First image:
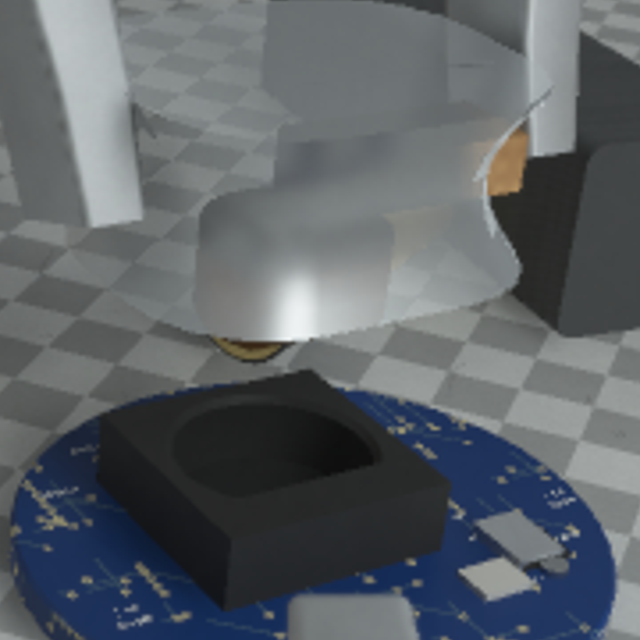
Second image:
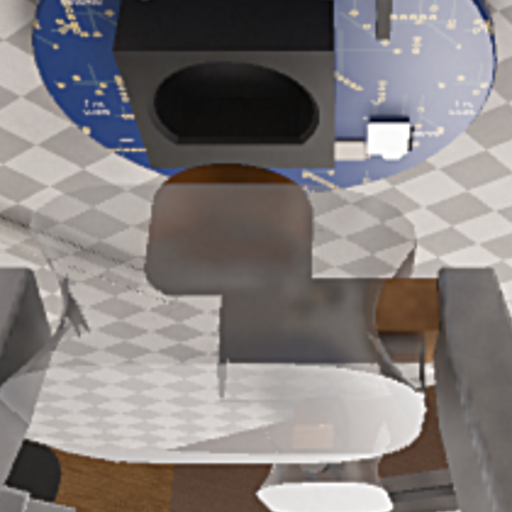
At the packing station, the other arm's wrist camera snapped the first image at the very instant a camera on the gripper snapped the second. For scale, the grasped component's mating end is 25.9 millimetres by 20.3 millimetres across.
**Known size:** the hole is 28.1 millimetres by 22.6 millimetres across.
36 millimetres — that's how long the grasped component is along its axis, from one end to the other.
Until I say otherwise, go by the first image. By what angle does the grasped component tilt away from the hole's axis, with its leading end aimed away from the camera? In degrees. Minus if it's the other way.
0
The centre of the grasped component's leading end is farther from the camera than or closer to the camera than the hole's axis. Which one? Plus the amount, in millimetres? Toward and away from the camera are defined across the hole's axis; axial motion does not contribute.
Farther, 2.5 mm
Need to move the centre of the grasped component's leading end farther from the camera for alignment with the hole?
No
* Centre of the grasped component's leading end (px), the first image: [287, 315]
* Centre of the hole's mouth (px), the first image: [274, 447]
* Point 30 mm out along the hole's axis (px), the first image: [296, 249]
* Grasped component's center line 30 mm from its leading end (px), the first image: [311, 105]
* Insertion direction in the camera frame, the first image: [-0.10, 0.87, 0.47]
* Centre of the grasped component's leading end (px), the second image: [233, 203]
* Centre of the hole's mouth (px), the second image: [234, 115]
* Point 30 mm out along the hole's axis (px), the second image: [222, 269]
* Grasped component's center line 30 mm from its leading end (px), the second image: [221, 382]
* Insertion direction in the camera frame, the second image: [0.00, -0.85, 0.53]
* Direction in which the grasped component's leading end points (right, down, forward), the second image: [0.00, -0.85, 0.53]
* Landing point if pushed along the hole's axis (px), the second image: [240, 107]
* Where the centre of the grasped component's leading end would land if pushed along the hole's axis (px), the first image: [273, 438]
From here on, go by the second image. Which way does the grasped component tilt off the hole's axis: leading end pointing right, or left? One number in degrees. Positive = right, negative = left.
0
